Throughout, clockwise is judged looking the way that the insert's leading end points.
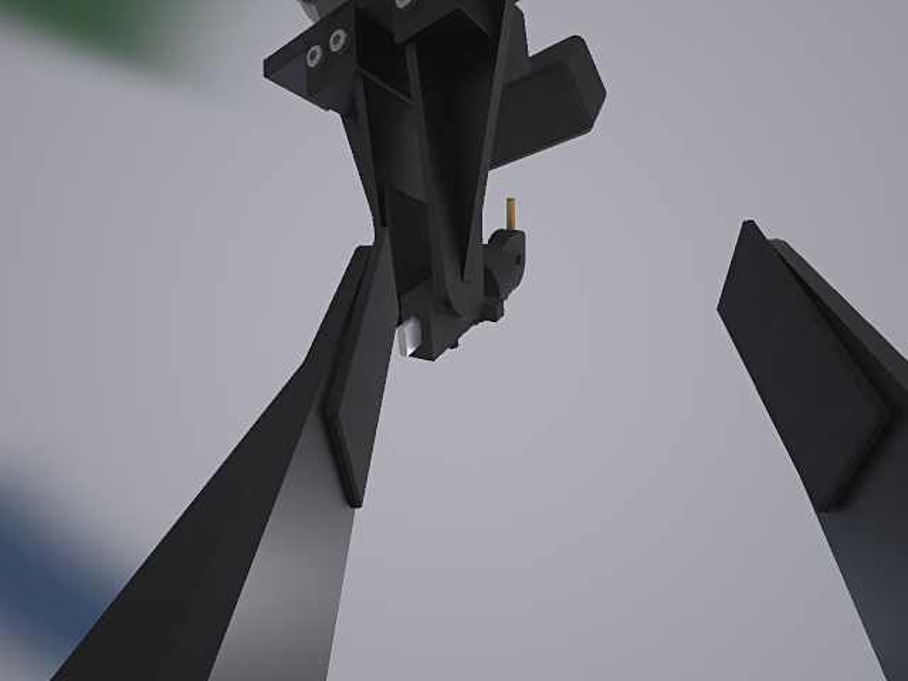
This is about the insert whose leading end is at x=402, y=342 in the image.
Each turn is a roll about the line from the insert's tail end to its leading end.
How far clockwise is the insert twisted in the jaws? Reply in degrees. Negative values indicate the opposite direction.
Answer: -22
